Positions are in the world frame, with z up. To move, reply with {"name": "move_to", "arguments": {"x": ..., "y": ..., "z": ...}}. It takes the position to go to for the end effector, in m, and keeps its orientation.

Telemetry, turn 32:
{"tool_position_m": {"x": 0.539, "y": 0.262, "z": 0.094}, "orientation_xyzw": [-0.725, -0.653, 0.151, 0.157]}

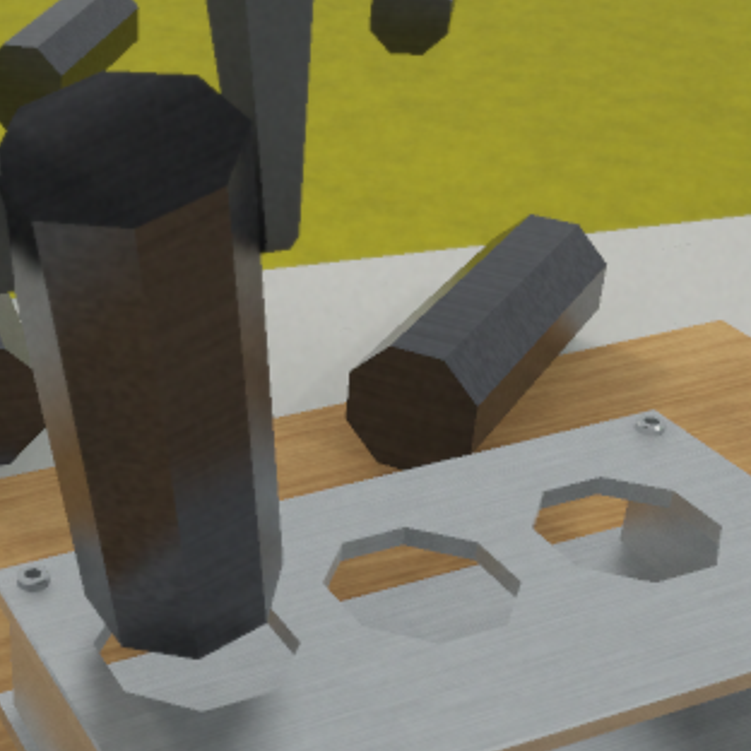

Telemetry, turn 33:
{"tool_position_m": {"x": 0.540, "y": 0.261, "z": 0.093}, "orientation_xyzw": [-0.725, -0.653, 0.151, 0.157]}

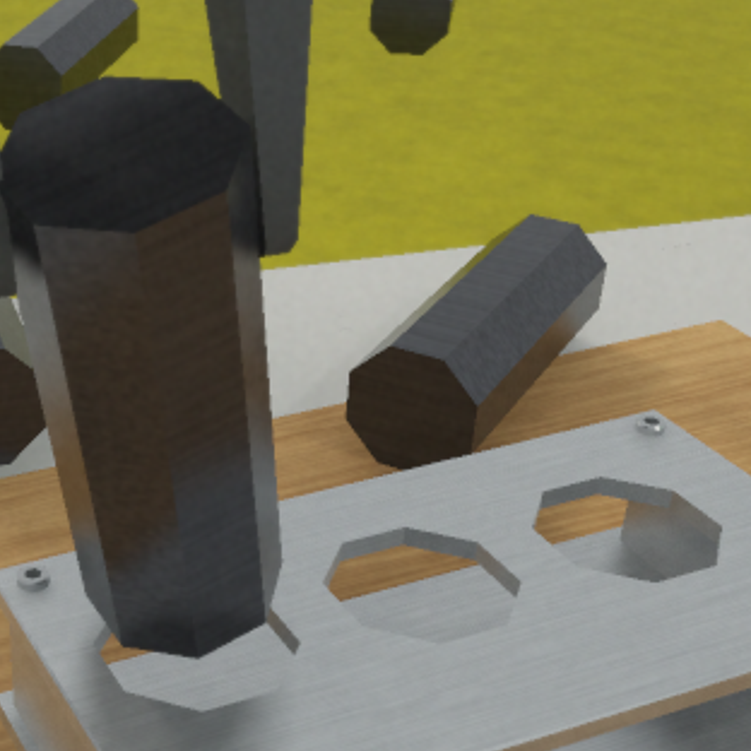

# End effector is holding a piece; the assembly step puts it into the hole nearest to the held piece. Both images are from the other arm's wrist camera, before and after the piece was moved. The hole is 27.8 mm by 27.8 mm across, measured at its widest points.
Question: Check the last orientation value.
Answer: [-0.725, -0.653, 0.151, 0.157]
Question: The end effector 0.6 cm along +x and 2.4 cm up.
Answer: {"name": "move_to", "arguments": {"x": 0.546, "y": 0.261, "z": 0.117}}
